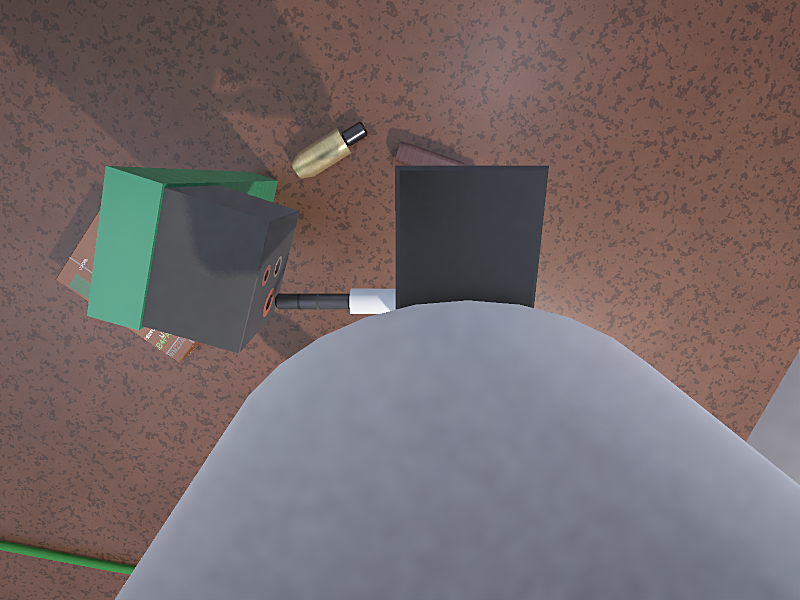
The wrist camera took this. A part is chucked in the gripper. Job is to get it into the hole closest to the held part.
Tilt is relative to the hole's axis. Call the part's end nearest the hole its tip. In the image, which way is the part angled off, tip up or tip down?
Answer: Tip down
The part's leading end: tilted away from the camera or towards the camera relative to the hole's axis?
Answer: Away
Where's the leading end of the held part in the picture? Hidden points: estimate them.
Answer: [276, 301]
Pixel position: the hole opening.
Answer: [268, 302]
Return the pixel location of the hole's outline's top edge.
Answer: [271, 294]
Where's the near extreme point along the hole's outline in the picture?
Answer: [267, 302]
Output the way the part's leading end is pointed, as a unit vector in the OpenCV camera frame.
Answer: [-1.00, 0.00, 0.00]
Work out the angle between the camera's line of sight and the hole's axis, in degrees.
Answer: 79°
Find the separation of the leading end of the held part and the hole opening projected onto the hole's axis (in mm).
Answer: 3 mm
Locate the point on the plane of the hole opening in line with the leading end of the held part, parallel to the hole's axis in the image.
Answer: [269, 299]
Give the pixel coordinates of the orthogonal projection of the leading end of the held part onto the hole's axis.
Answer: [275, 304]
